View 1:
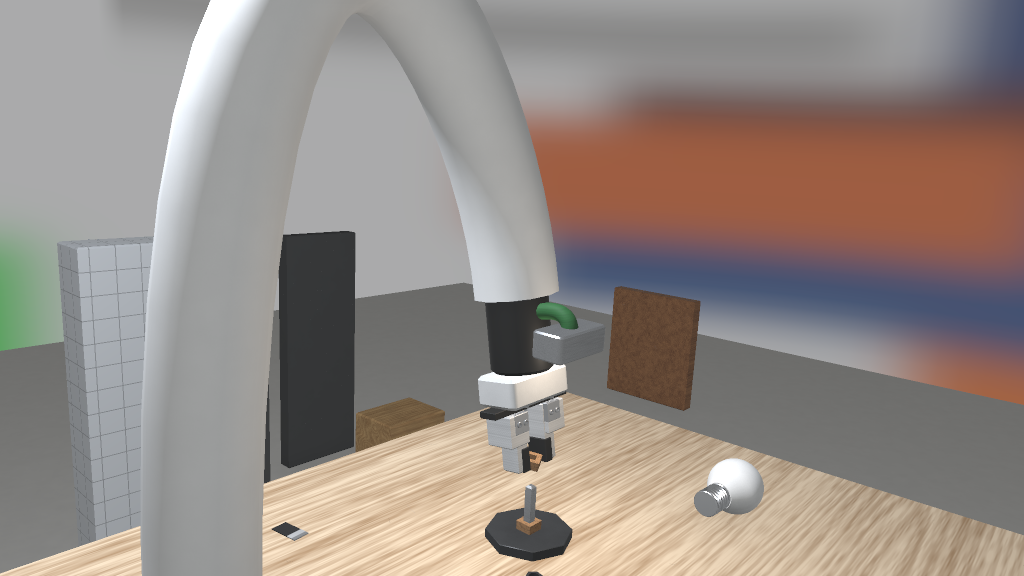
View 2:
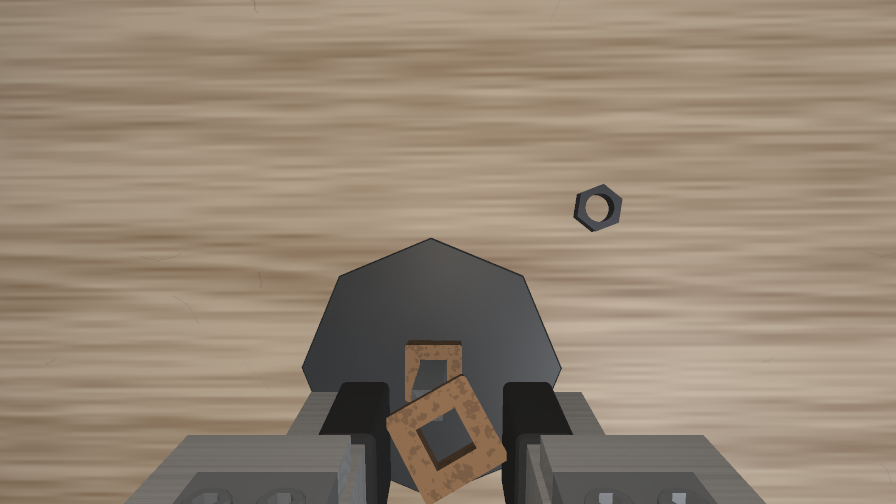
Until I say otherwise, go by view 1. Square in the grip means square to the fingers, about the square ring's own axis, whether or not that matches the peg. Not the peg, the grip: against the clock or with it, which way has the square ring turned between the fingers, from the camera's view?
against

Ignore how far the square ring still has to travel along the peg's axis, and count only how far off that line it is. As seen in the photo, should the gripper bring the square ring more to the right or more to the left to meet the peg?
It should bring it more to the right.

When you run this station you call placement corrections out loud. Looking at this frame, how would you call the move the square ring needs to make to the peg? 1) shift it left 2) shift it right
2

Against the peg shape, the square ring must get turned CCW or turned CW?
CW

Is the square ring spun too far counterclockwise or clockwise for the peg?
Counterclockwise

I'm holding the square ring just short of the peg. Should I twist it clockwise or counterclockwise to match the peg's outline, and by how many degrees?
Clockwise, 29 degrees.

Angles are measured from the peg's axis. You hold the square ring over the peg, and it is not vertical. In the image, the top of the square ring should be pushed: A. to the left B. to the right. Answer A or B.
A

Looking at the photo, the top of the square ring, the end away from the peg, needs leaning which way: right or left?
left

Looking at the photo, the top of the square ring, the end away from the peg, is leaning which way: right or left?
right

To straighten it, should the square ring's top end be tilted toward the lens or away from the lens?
Away from the lens, 8 degrees.

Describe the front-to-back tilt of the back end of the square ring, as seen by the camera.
Leaning toward the camera

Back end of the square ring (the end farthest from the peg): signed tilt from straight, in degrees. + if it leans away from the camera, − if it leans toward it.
-8°

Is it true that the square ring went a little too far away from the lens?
No

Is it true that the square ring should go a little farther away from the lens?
Yes

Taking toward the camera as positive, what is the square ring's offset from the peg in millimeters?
4.8 mm
